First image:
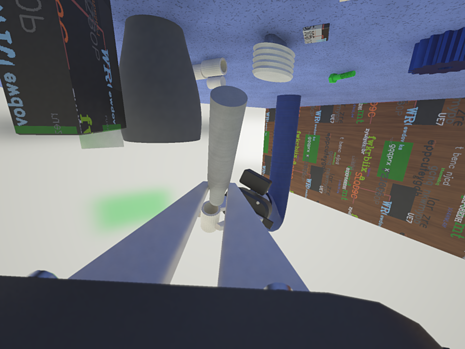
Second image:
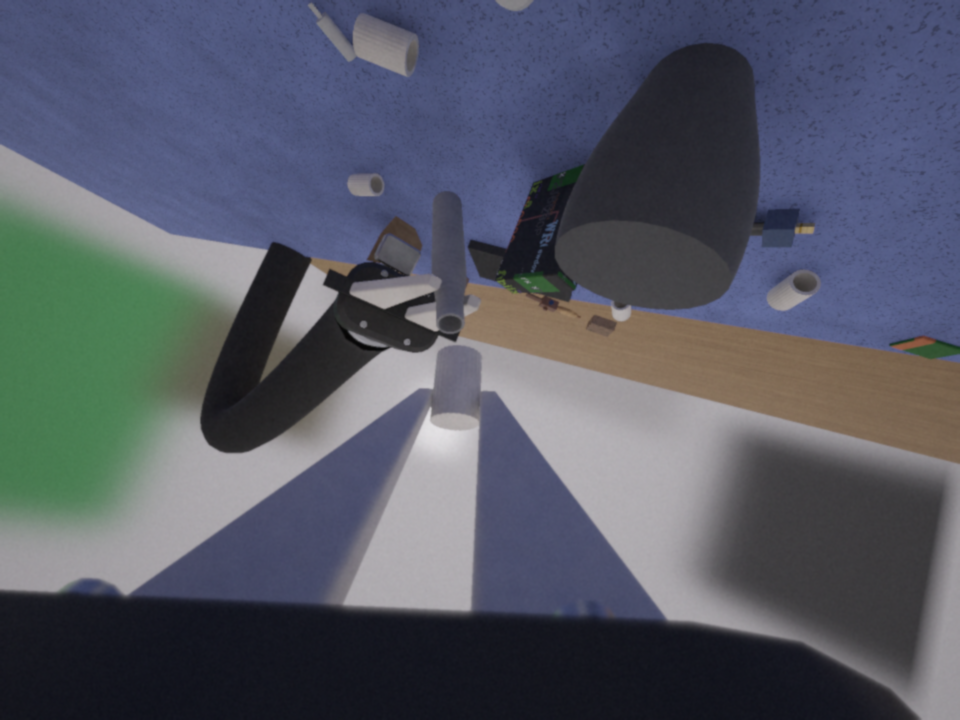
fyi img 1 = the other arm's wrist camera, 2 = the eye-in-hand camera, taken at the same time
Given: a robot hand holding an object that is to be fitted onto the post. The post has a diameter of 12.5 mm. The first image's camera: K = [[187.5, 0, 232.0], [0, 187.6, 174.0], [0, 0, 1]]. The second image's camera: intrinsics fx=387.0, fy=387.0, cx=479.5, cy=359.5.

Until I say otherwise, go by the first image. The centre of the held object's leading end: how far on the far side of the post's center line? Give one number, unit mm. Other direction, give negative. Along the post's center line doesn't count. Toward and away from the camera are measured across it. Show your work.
The first image: leading end at [211, 207], post at [216, 199]
The second image: leading end at [459, 356], post at [450, 324]
Let g be the gap along the axis, d the offset away from the first image's camera, and s the offset to the right in the first image
s ≈ -4.2 mm
In the first image it looks 8.2 mm out along the axis: 0.48 g - 0.87 d - 0.02 s = 8.2
In the second image it looks 13.4 mm out along the axis: 0.72 g - 0.6 d - 0.36 s = 13.4
Solving: g = 16.2 mm, d = -0.4 mm
=> -0.4

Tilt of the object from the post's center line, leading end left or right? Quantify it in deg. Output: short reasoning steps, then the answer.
Leading end at [211, 207]
20 mm back along its center line: [209, 220]
If it were straight, that would be at [210, 216]
The difference has a component of 0.0 px right
At about 1.0 px/mm, that's 0.0 / 1.0 = 0.0 mm
Its back end leans asin(0.0 / 20) = 0° that way
=> 0°

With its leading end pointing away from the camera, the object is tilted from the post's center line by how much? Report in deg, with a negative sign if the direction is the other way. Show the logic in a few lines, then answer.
Leading end at [211, 207]
20 mm back along its center line: [209, 220]
If it were straight, that would be at [210, 216]
The difference has a component of 3.6 px closer to the camera
At about 0.94 px/mm, that's 3.6 / 0.94 = 3.8 mm
Its back end leans asin(3.8 / 20) = 11° that way, so its leading end points farther from the camera
=> +11
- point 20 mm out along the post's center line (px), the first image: [215, 209]
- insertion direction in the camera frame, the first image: [0.13, -0.59, -0.80]
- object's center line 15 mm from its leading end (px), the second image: [457, 390]
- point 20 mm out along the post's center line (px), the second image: [451, 360]
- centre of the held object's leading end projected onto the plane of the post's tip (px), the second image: [458, 327]
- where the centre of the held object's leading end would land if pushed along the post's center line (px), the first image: [211, 199]

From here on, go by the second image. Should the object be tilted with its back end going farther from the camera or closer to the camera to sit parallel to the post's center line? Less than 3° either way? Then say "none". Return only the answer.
closer

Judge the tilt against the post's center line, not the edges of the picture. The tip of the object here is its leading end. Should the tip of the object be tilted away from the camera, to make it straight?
Yes
